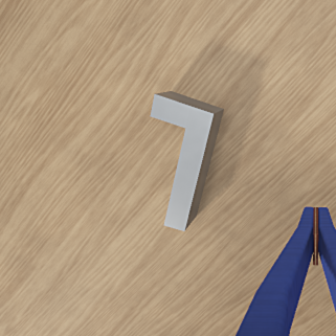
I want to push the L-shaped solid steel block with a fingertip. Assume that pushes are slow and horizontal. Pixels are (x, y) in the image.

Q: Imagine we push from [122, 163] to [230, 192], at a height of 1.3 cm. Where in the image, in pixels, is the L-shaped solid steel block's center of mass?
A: [190, 155]

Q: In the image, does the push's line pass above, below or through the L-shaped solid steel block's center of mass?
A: Below it

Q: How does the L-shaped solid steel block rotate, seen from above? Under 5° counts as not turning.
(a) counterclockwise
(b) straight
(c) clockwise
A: a
